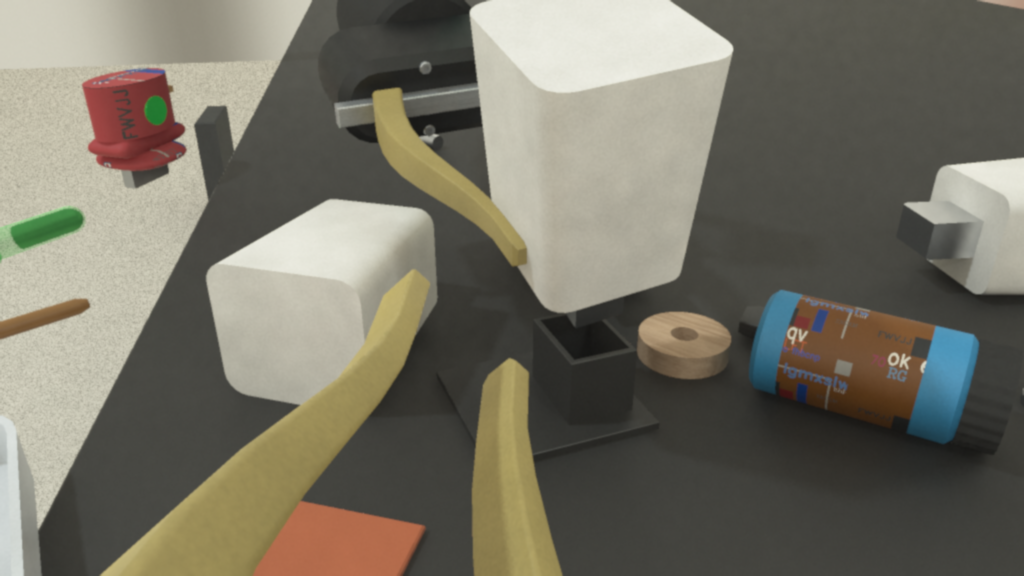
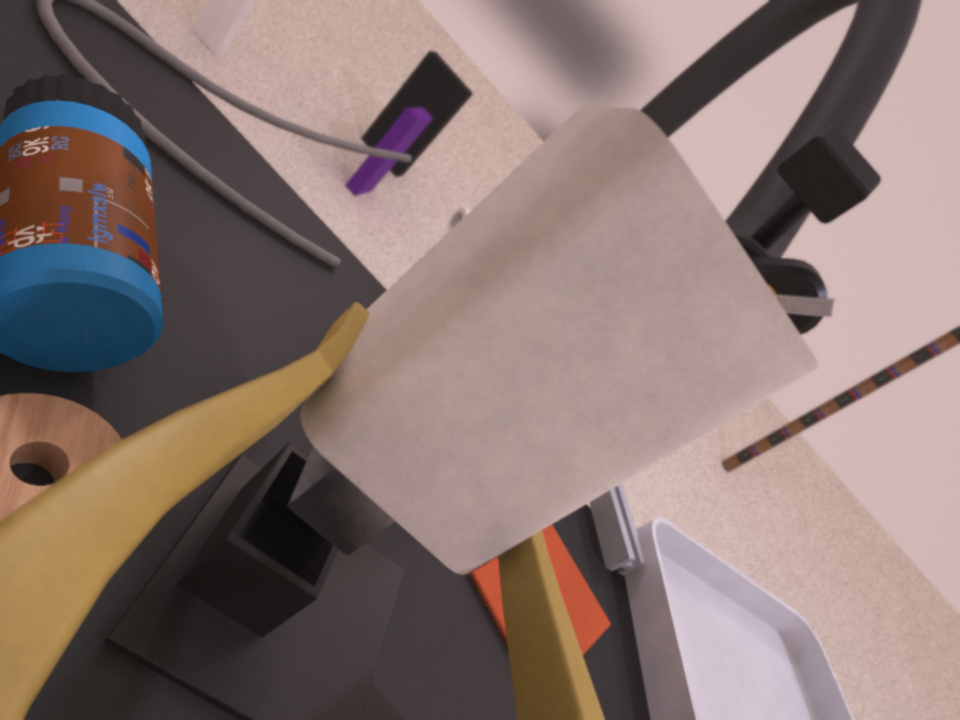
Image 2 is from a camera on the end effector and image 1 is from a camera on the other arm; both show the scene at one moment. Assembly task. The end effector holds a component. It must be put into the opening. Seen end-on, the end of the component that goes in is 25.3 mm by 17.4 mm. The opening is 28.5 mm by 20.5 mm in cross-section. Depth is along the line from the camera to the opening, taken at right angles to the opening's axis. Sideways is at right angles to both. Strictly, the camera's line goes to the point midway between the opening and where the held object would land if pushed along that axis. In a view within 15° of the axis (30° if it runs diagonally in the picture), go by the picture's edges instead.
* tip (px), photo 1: (582, 298)
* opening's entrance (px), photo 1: (583, 333)
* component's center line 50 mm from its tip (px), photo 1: (588, 175)
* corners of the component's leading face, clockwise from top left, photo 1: (545, 283), (588, 271), (620, 314), (575, 328)
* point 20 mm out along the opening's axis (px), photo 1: (585, 281)
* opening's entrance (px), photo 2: (302, 514)
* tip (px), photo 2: (328, 496)
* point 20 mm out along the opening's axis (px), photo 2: (350, 474)
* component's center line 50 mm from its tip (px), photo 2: (498, 365)
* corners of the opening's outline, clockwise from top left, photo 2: (292, 450), (355, 496), (314, 587), (238, 536)
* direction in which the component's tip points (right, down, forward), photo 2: [-0.77, 0.60, 0.23]
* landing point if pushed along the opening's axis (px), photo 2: (298, 521)
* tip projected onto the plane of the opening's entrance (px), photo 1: (580, 330)

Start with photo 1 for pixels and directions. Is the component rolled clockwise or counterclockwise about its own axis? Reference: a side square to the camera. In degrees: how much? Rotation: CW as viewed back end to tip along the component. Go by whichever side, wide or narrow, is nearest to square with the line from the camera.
counterclockwise, 28°

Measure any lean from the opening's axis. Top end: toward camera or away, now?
toward

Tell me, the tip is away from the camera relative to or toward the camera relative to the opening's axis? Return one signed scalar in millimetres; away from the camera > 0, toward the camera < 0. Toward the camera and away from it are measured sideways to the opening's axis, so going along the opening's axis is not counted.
+2

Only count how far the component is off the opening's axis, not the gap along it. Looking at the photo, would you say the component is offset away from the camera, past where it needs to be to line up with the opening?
Yes

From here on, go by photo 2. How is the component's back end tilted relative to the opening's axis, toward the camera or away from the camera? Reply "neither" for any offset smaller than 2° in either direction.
away

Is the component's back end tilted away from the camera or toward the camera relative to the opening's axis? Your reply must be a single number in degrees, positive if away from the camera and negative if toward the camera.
+15
